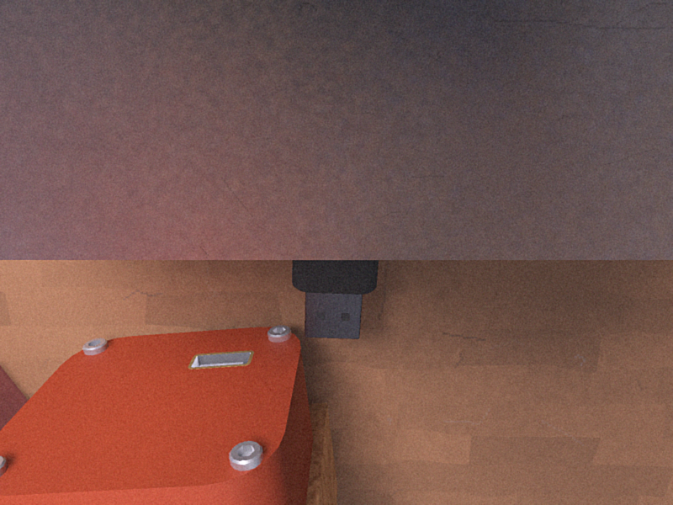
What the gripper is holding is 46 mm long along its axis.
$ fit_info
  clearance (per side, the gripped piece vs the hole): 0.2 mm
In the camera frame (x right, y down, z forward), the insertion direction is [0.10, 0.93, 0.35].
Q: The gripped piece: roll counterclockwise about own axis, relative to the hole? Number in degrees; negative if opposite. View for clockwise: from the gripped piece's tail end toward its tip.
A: 2.0
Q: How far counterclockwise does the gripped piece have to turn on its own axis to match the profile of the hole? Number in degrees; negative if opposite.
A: -2.0
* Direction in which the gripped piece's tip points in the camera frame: [-0.04, 0.91, 0.42]
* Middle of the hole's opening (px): (221, 359)
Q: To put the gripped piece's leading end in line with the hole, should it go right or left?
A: Left
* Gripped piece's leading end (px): (332, 333)
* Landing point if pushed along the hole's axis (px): (333, 345)
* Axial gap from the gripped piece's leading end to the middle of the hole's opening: 3.0 mm
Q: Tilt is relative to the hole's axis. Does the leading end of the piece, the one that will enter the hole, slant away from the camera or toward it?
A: away
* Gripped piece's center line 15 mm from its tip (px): (334, 272)
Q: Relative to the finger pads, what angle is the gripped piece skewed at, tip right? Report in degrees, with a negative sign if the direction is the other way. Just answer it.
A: -2.4
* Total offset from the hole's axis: 24.9 mm
